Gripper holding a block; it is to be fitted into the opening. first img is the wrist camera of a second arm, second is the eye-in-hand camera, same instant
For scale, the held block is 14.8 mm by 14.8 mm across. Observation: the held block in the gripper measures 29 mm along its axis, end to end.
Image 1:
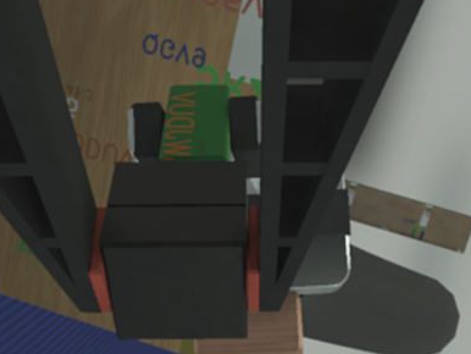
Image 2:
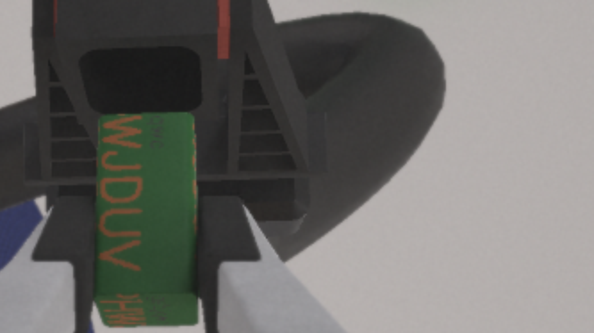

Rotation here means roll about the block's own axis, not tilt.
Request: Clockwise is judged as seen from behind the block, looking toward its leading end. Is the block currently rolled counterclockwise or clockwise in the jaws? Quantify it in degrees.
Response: counterclockwise, 4°
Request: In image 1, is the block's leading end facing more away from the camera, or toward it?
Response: toward
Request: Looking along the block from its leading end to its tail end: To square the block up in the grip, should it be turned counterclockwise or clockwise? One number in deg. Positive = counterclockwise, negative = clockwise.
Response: 4
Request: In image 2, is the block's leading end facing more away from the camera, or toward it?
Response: away
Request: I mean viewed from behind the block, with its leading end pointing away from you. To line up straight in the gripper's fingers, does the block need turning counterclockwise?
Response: no
